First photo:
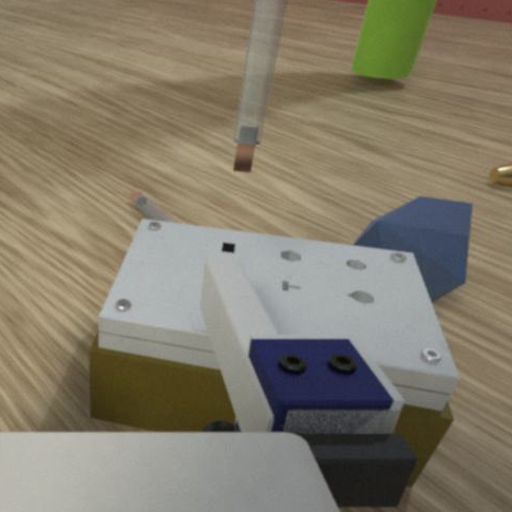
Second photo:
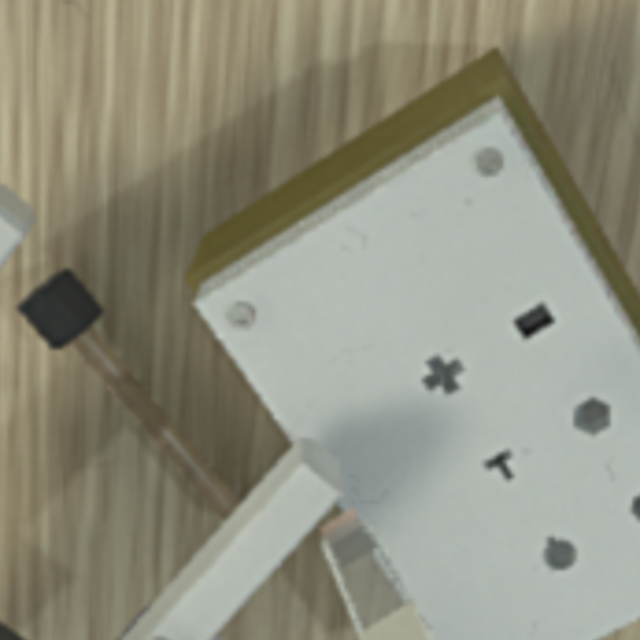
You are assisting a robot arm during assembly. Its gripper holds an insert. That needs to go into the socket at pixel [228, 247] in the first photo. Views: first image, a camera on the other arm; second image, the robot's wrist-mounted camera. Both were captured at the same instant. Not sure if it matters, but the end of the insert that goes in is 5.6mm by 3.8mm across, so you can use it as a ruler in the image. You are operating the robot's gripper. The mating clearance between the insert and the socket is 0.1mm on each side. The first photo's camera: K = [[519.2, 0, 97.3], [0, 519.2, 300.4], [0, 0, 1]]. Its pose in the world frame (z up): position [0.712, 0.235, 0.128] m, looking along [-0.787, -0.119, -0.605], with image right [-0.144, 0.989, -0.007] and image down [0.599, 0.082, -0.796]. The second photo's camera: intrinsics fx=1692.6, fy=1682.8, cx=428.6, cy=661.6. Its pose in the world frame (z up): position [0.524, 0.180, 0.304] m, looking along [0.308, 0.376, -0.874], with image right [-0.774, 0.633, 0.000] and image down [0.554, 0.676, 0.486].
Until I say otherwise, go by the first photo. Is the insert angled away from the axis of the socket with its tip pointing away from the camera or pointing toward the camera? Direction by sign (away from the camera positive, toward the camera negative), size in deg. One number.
-13

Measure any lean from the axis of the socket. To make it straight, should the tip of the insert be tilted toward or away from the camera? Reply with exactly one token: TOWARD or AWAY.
AWAY

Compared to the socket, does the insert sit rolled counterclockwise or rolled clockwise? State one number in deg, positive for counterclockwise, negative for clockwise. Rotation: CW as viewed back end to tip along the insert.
-1

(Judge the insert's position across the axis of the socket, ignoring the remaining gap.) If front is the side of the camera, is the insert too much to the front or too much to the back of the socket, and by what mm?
Too much to the front, 34.4 mm.

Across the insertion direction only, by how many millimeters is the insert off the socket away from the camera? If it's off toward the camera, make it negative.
-34.4 mm

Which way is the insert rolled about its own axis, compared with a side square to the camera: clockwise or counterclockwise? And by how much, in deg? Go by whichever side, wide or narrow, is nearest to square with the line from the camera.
clockwise, 1 deg
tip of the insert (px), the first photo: [242, 170]
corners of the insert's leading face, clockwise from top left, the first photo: [234, 167], [251, 168], [250, 173], [233, 171]
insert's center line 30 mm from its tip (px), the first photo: [267, 19]
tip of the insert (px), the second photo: [343, 527]
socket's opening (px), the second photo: [534, 321]
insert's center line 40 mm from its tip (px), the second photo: [390, 623]
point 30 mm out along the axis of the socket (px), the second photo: [545, 384]
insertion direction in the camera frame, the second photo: [0.00, -0.49, 0.87]
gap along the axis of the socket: 4.06 cm
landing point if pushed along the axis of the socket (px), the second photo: [354, 426]
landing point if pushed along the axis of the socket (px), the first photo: [218, 311]

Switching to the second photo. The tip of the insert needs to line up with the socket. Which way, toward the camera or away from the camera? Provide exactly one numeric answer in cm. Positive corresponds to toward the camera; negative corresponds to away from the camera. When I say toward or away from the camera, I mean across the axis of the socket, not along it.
+1.73

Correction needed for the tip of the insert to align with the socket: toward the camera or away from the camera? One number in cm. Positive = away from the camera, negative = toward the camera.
-1.73

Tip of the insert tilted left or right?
Left

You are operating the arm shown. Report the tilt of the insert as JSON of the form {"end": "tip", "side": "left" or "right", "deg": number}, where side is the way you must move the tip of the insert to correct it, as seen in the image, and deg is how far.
{"end": "tip", "side": "right", "deg": 11}

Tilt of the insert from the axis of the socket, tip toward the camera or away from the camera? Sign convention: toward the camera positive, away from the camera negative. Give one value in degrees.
-7

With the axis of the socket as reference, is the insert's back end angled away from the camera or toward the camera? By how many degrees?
toward, 7 deg
